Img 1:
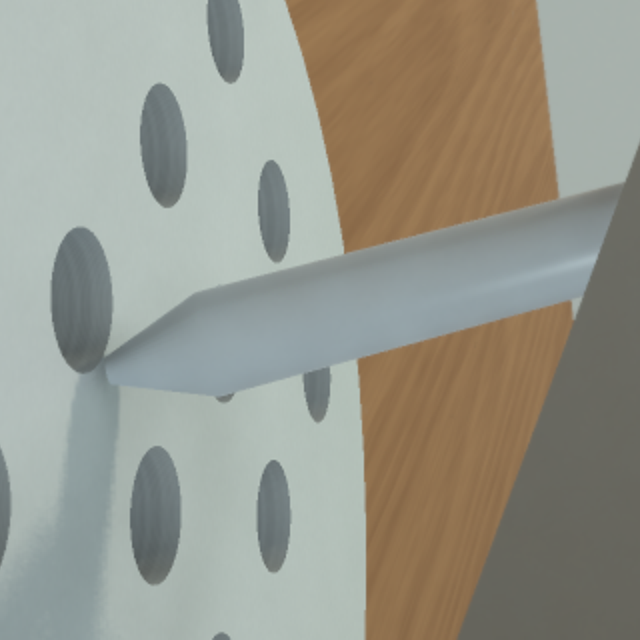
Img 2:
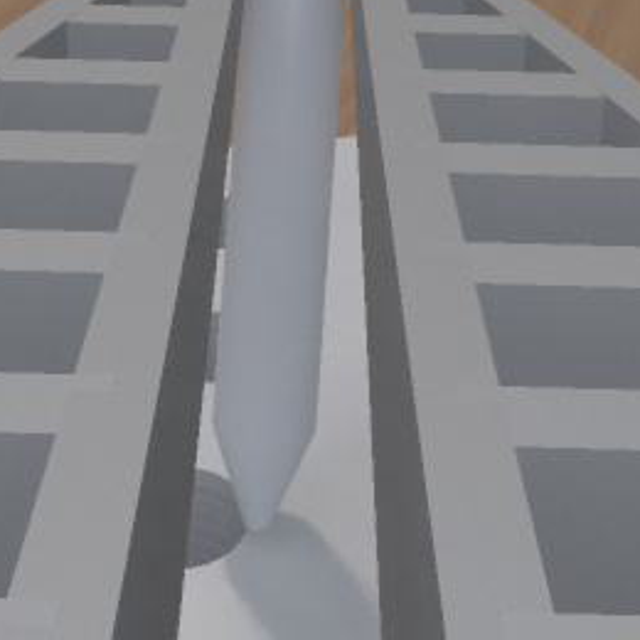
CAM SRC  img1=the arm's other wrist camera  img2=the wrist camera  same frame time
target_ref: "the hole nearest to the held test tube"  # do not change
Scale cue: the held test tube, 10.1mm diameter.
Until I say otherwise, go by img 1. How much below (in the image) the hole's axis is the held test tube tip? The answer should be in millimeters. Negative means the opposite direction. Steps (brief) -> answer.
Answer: Tip at (107, 371), hole at (83, 299)
Gap along the axis ≈ 0.6 mm
Pushed straight in, it lands at (101, 371)
Its miss has a component of 73.3 px down in the image
Scale that way ≈ 10.99 px/mm
Offset = 73.3 / 10.99 = 6.7 mm
Answer: 6.7
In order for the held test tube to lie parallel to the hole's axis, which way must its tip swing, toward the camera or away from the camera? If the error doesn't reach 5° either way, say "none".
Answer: Away
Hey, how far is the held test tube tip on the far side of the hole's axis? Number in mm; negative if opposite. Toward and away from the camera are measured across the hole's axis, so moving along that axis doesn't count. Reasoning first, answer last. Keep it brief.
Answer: Img 1: tip at (107, 371), hole at (83, 299)
Img 2: tip at (256, 524), hole at (180, 516)
Let g be the gap along the axis, d the offset away from img 1's camera, and s the offset downward in img 1
s ≈ 6.7 mm
In img 1 it looks 1.9 mm out along the axis: 0.92 g + 0.4 d - 0.01 s = 1.9
In img 2 it looks 7.3 mm across the axis (right is positive): 0.7 d + 0.71 s = 7.3
Solving: g = 0.6 mm, d = 3.6 mm
Answer: 3.6
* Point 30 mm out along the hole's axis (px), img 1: (408, 271)
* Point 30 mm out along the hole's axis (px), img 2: (183, 236)
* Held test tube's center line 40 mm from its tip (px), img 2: (287, 98)
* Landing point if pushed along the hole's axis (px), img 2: (256, 529)
